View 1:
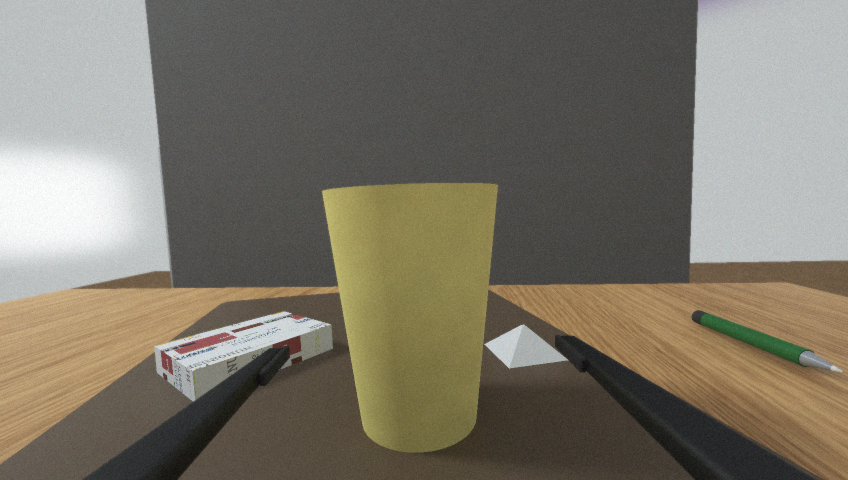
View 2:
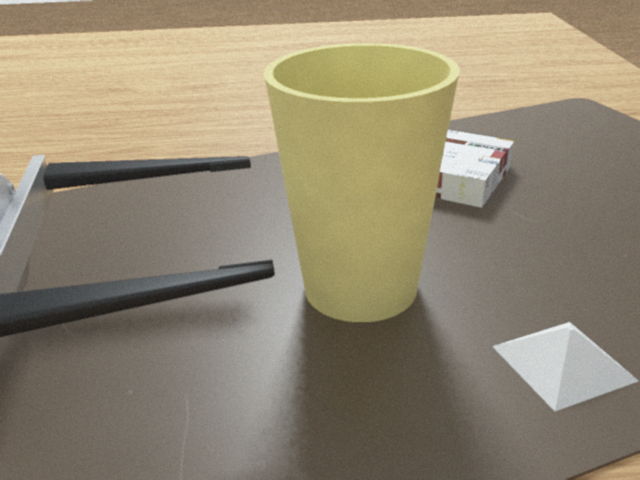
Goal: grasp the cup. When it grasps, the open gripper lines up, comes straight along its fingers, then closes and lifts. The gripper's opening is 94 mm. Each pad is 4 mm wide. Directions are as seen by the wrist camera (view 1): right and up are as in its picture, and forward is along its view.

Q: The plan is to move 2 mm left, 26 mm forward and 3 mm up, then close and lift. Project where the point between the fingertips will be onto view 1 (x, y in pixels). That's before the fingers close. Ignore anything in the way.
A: [417, 321]

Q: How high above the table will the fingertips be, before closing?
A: 54 mm

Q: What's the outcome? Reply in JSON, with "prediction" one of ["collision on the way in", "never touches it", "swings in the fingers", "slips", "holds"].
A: {"prediction": "slips"}

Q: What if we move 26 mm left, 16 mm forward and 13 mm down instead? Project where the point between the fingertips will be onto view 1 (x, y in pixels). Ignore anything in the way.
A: [357, 366]

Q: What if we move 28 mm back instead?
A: [422, 375]

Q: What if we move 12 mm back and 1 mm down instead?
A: [422, 361]

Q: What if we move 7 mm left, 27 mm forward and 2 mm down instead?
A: [407, 331]

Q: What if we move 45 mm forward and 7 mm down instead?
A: [423, 333]

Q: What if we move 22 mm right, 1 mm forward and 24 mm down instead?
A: [485, 412]

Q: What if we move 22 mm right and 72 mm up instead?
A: [485, 143]
